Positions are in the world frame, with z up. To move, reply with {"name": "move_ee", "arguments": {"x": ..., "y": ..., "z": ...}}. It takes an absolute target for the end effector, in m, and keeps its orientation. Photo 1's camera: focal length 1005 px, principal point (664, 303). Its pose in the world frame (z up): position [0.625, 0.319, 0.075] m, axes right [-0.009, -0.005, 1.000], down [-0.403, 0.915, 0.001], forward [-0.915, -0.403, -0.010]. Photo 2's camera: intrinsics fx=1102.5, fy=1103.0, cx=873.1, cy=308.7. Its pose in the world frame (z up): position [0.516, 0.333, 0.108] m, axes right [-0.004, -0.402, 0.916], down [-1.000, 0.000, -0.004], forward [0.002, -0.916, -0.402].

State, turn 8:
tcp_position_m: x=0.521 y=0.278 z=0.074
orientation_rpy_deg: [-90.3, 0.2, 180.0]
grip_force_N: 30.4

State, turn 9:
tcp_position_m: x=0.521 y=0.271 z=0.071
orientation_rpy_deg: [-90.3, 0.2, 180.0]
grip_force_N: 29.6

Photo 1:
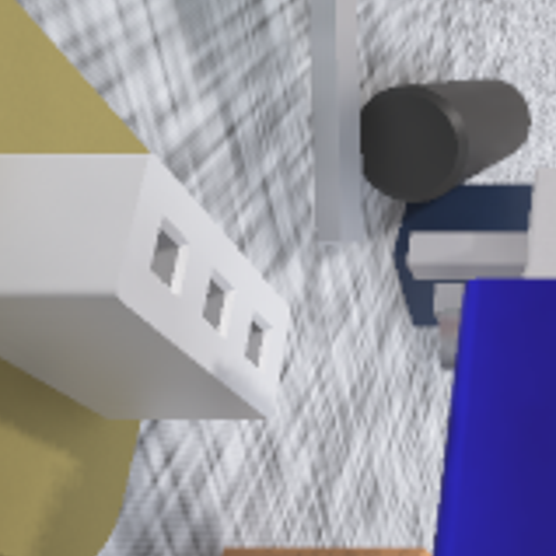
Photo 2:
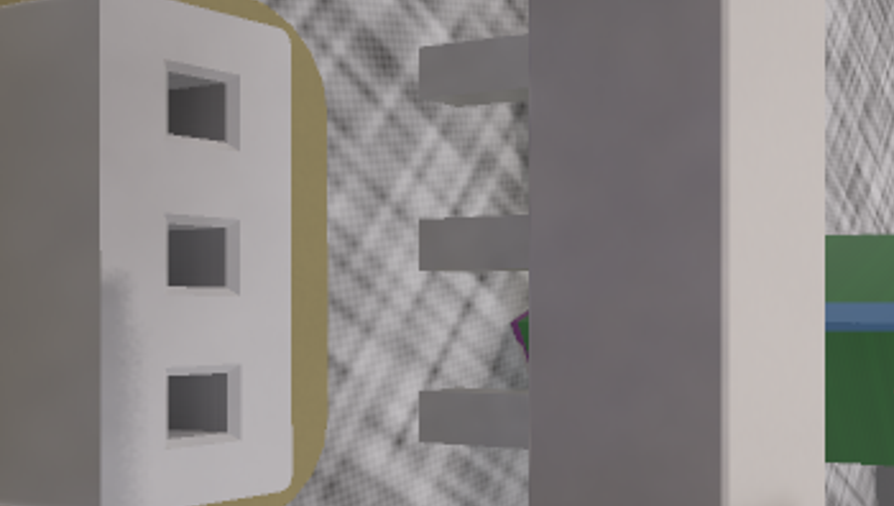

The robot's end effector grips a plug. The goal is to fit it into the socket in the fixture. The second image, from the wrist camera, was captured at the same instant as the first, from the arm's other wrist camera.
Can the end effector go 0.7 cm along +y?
{"name": "move_ee", "arguments": {"x": 0.521, "y": 0.278, "z": 0.071}}

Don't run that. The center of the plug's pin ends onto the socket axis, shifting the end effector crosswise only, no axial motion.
{"name": "move_ee", "arguments": {"x": 0.521, "y": 0.271, "z": 0.071}}

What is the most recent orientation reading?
[-90.3, 0.2, 180.0]
